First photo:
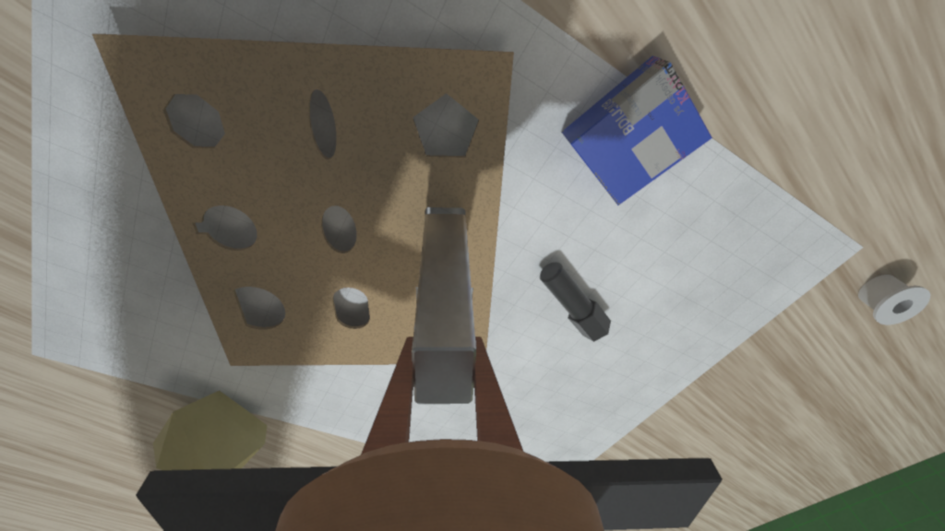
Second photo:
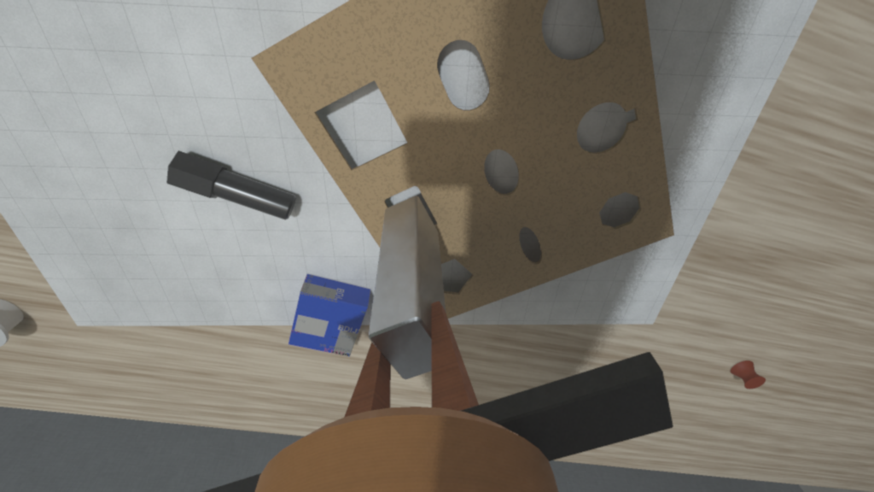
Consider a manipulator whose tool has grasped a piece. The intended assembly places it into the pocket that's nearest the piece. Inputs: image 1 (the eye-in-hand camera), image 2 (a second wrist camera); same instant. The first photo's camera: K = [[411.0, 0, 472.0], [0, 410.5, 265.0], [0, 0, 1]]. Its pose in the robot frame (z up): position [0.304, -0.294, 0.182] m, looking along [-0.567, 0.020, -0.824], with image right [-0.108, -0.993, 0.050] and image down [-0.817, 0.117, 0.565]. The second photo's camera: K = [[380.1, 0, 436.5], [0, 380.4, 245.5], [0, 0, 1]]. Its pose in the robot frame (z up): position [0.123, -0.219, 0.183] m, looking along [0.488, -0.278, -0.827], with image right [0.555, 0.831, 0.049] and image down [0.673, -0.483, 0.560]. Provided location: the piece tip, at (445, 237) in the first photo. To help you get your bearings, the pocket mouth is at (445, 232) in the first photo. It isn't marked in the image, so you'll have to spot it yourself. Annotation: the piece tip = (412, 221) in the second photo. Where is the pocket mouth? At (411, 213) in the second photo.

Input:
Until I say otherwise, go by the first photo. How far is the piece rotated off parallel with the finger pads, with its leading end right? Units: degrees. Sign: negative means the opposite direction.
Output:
0

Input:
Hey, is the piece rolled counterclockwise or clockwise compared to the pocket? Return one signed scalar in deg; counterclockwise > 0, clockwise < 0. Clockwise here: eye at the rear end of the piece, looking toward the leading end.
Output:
0

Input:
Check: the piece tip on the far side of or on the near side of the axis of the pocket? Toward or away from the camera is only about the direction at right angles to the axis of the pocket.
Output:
Near side

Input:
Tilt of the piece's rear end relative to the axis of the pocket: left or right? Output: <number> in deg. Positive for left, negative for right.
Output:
0
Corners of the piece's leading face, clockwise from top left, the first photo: (426, 214), (464, 214), (462, 258), (427, 258)
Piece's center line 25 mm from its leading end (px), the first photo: (444, 266)
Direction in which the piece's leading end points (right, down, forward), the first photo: [-0.05, -0.56, 0.82]
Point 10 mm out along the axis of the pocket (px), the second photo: (411, 222)
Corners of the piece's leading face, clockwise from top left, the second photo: (385, 209), (416, 195), (437, 232), (408, 245)
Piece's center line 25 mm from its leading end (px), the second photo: (411, 248)
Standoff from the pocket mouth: 7.2 mm
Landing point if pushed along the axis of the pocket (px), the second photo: (412, 214)
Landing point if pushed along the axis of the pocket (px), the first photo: (445, 230)

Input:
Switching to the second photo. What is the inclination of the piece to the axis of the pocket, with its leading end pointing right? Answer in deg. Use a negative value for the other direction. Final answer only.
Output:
0

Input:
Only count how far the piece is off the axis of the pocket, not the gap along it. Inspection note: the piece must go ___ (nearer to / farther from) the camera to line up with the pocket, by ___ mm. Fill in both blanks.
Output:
Nearer to, 1.0 mm

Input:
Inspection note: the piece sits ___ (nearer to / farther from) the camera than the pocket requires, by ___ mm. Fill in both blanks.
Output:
Farther from, 1.0 mm
